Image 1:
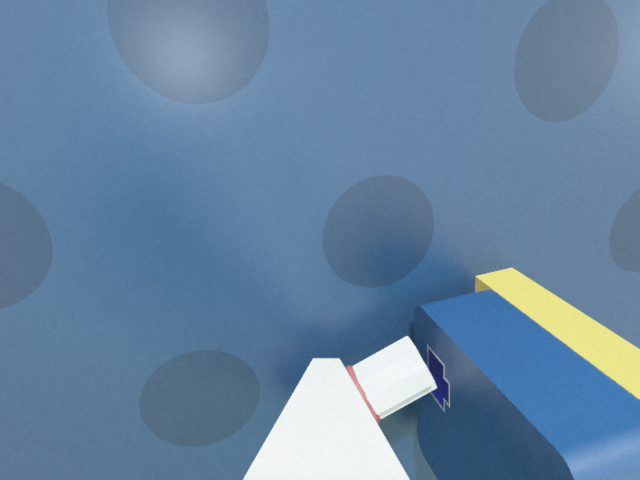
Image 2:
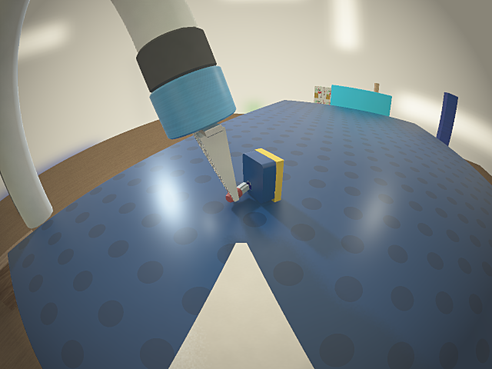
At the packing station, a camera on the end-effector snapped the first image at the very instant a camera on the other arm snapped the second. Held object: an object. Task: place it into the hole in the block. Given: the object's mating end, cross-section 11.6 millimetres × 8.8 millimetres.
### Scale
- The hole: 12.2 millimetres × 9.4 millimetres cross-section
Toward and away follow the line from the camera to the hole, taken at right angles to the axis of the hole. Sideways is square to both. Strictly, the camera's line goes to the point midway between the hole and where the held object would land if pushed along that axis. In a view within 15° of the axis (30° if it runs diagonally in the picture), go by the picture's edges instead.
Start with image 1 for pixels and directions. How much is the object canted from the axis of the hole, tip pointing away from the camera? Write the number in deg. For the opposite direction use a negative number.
-18
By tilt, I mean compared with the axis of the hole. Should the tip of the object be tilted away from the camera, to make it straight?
Yes
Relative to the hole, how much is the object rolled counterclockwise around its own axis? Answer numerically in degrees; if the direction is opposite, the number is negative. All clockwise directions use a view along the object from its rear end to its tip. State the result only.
6
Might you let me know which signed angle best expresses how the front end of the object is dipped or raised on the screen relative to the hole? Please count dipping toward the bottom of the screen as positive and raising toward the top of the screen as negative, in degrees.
-13°
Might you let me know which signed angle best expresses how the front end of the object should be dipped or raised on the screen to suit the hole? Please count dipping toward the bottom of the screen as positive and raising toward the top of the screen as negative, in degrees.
+13°
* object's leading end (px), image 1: [422, 361]
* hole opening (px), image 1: [435, 378]
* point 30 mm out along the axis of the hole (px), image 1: [311, 413]
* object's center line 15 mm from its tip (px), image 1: [365, 392]
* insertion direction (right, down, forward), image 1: [0.96, -0.19, 0.21]
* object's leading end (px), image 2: [245, 186]
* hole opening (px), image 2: [248, 185]
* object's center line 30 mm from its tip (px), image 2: [230, 197]
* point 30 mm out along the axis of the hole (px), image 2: [228, 192]
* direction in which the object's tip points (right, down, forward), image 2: [0.63, -0.48, 0.61]
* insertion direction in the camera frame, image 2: [0.88, -0.28, 0.40]
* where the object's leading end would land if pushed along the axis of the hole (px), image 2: [247, 185]
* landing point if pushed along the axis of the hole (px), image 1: [432, 358]
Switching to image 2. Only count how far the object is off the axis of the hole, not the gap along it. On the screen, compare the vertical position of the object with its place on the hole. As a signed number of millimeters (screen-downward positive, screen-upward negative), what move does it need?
+1.1 mm
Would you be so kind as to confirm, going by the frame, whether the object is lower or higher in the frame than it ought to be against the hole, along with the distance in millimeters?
Higher, 1.1 mm
